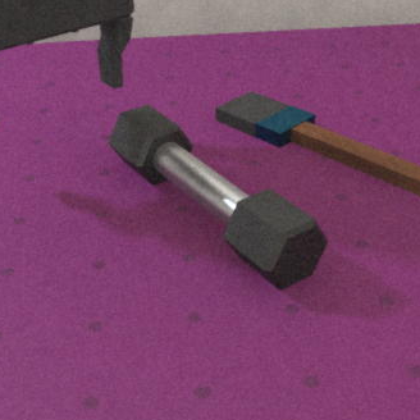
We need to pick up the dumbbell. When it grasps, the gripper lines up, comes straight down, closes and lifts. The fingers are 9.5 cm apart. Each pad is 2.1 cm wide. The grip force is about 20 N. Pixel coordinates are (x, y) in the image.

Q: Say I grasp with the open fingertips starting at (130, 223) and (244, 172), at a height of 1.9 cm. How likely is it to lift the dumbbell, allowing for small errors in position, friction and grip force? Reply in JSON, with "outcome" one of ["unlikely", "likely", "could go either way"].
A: {"outcome": "likely"}
